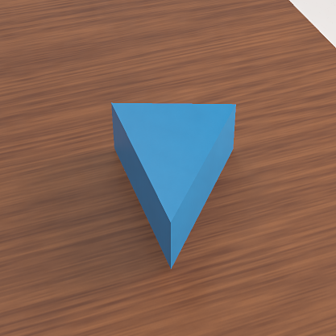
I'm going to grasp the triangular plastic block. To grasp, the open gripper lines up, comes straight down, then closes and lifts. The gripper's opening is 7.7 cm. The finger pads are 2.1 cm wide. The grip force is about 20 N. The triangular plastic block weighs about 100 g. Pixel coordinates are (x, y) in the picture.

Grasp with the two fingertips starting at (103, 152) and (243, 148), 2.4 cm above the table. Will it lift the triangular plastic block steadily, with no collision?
Yes
